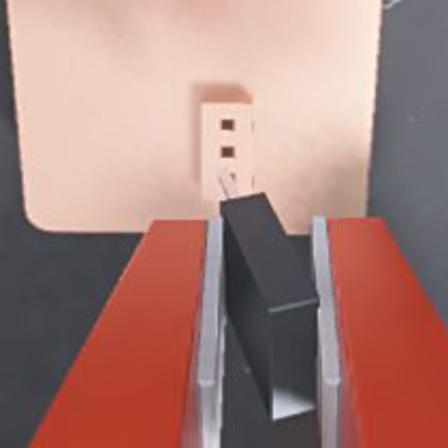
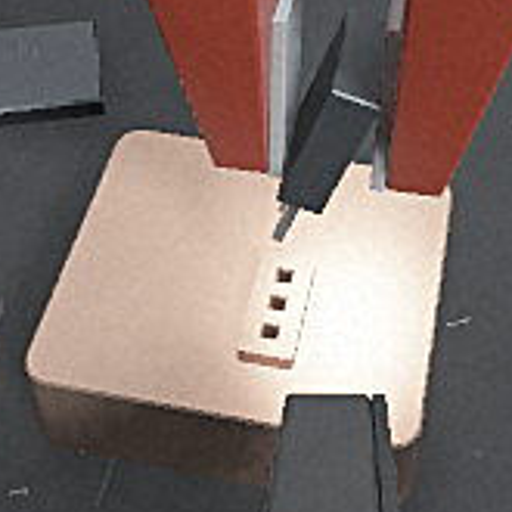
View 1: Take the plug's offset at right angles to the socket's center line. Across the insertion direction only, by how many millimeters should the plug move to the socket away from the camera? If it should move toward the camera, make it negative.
+3.5 mm
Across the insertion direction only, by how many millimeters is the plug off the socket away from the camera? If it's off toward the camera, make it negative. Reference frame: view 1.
-3.5 mm
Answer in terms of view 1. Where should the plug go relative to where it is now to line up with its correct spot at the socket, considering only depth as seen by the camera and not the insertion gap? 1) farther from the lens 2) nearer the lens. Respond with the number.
1
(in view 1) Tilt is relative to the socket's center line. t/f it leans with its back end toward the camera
true
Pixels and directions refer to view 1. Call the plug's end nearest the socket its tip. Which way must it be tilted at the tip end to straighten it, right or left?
right
